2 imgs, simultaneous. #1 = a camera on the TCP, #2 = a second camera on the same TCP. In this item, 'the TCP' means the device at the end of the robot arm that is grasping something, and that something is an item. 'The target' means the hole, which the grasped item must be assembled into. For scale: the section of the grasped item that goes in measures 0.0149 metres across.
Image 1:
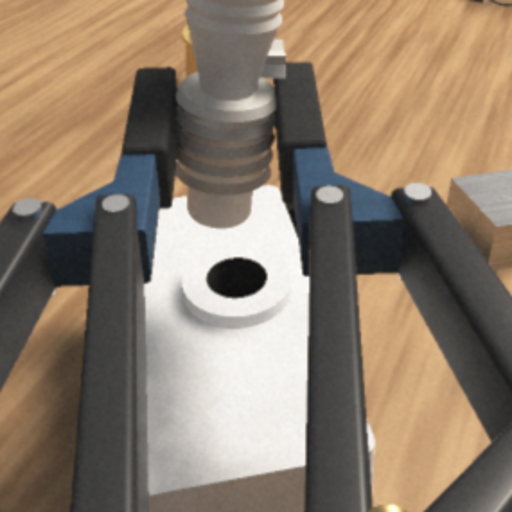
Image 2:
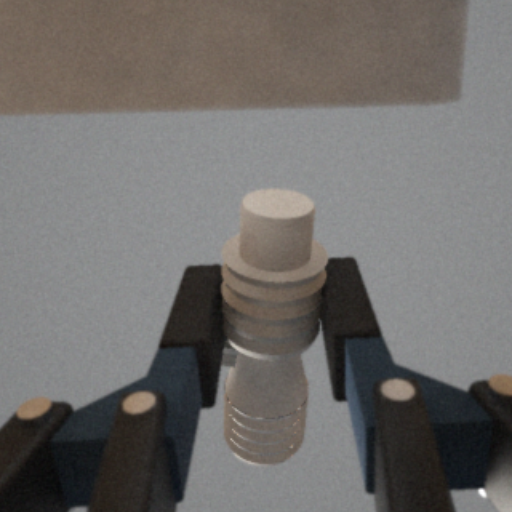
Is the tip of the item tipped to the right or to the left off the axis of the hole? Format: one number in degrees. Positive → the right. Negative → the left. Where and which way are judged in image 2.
6
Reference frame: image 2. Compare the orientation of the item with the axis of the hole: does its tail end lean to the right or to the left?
left
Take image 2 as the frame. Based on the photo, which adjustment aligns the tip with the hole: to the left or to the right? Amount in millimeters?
3 mm left
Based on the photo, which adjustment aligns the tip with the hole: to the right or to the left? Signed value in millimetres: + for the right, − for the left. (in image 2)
-3
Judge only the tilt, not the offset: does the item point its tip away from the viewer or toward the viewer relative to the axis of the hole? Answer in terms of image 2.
toward
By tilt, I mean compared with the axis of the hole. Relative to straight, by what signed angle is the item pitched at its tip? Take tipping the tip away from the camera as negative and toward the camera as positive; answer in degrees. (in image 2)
+3°
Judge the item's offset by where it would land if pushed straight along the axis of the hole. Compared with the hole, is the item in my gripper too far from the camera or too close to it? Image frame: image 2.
It's too close to the camera.
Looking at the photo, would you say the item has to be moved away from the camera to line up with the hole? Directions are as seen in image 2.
Yes
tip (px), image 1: (219, 210)
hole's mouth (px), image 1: (236, 277)
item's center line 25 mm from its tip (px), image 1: (226, 114)
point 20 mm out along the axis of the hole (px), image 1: (233, 212)
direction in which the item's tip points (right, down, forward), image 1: [-0.08, 0.91, 0.41]
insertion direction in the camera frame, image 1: [0.03, 0.89, 0.45]
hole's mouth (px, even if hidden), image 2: (253, 70)
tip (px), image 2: (278, 202)
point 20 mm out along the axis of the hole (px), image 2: (261, 170)
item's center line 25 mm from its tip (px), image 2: (271, 306)
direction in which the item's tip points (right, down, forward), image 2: [0.05, -0.89, -0.45]
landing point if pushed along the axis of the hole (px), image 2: (270, 73)
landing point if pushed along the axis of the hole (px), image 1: (224, 294)
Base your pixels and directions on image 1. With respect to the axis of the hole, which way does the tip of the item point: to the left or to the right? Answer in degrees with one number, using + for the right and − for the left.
-6
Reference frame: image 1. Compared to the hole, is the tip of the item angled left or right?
Left.
